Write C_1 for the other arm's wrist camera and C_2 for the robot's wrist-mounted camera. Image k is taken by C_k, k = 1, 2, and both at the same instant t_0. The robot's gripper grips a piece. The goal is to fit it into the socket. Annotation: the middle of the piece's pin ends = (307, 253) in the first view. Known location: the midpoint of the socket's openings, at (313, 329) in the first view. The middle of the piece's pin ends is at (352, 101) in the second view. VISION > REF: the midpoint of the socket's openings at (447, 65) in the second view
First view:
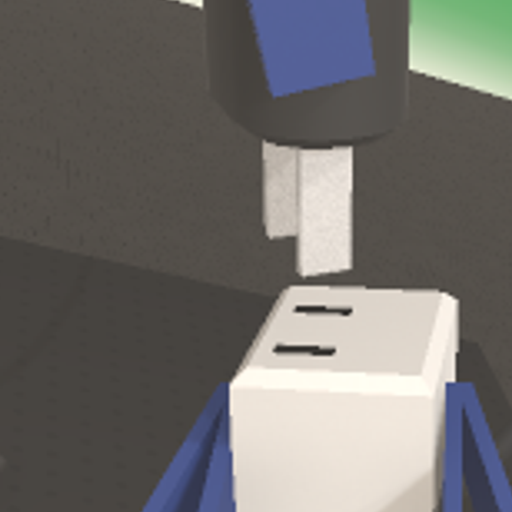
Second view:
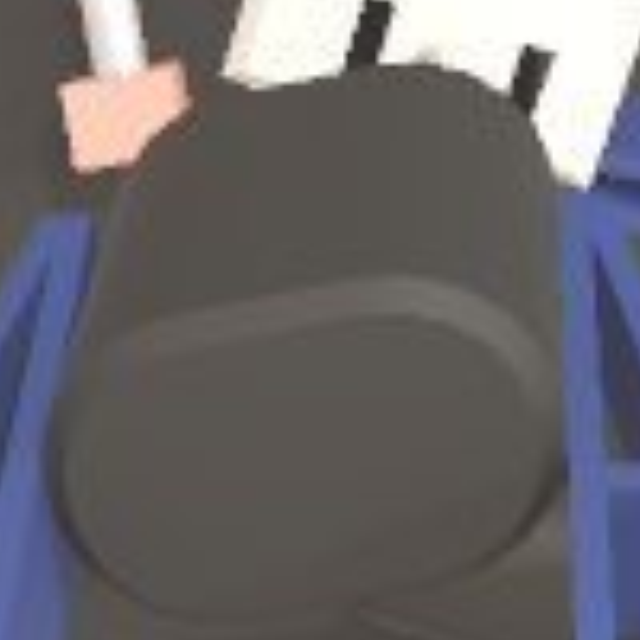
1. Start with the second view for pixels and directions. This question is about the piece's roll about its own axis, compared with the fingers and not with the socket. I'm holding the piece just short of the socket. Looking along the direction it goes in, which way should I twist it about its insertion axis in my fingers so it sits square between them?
Clockwise
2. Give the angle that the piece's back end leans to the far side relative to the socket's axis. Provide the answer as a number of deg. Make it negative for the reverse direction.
-1.2
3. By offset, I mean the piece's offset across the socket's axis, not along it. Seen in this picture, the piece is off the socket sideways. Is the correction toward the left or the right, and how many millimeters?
Toward the right, 6 mm
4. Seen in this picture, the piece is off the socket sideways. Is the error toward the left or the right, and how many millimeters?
Toward the left, 6 mm
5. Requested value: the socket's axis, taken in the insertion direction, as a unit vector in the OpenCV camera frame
[0.04, -0.35, 0.93]
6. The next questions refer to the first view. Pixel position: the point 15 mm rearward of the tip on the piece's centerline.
(305, 137)
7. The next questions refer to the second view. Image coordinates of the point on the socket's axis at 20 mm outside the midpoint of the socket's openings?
(422, 174)
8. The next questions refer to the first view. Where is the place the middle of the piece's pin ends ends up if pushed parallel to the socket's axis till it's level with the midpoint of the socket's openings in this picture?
(308, 310)
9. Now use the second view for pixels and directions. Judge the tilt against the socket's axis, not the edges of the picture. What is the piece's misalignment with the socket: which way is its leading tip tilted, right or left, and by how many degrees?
Left, 3.6 degrees
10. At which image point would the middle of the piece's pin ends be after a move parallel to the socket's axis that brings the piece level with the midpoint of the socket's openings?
(364, 62)
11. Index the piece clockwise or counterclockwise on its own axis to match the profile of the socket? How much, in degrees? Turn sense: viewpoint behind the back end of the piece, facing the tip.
clockwise, 29.7°
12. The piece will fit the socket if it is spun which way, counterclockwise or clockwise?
clockwise
